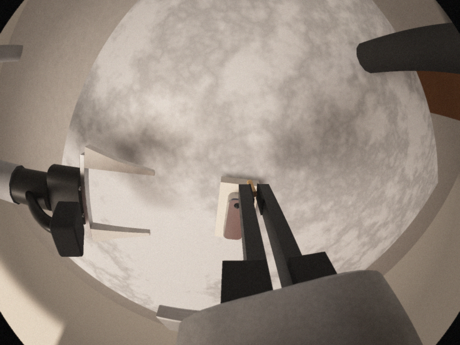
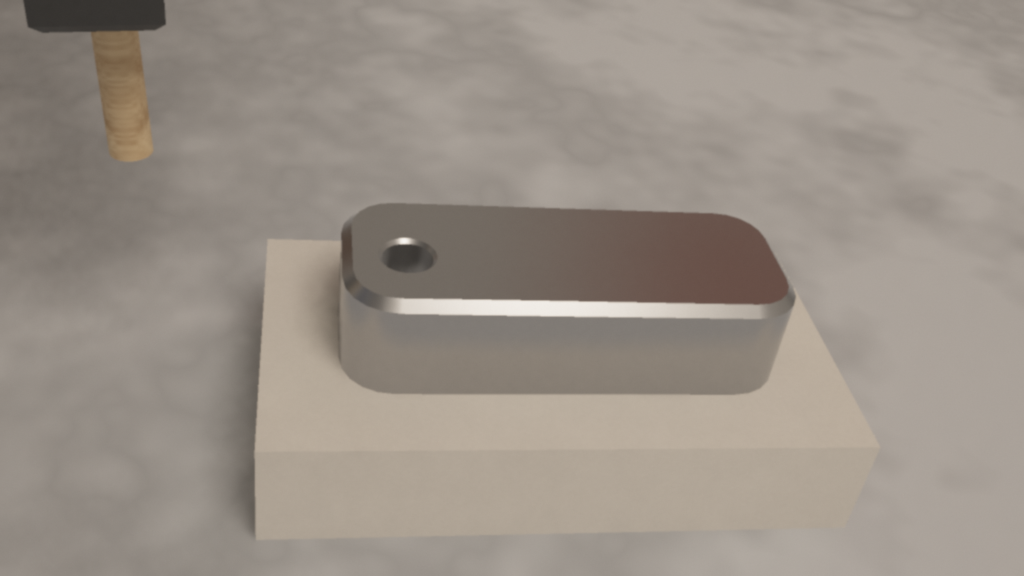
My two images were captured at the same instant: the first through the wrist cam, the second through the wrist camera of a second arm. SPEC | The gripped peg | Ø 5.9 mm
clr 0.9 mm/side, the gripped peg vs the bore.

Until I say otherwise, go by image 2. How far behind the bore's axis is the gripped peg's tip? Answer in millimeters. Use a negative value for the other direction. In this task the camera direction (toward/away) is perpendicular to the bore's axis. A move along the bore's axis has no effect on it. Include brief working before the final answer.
Image 2: tip at (131, 151), bore at (407, 255)
Image 1: tip at (249, 182), bore at (237, 205)
Let g be the gap along the axis, d the offset away from image 2's camera, and s the offset to the right in image 2
s ≈ -38.5 mm
In image 2 it looks 11.0 mm out along the axis: 0.81 g + 0.57 d + 0.08 s = 11.0
In image 1 it looks 14.4 mm across the axis (right is positive): 0.98 d - 0.18 s = 14.4
Solving: g = 12.0 mm, d = 7.6 mm
=> +7.6
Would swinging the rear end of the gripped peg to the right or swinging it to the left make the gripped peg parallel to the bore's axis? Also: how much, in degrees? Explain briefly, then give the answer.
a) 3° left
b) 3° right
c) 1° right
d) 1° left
Tip at (131, 151)
10 mm back along its center line: (122, 85)
If it were straight, that would be at (125, 86)
The difference has a component of 3.9 px to the left
At about 7.87 px/mm, that's 3.9 / 7.87 = 0.5 mm
Its rear end leans asin(0.5 / 10) = 3° that way, so its tip points to the right
=> b
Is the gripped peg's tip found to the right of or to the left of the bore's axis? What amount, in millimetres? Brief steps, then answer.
Tip at (131, 151), bore at (407, 255)
Gap along the axis ≈ 11.9 mm
Pushed straight in, it lands at (137, 222)
Its miss has a component of 270.5 px to the left
Scale that way ≈ 7.02 px/mm
Offset = 270.5 / 7.02 = 38.5 mm
=> left, 38.5 mm
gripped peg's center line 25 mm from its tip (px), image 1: (253, 192)
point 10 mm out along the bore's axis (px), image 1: (237, 210)
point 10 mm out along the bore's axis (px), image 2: (412, 197)
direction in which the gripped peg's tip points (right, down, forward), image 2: [-0.07, 0.81, 0.58]
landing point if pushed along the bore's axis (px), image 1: (248, 177)
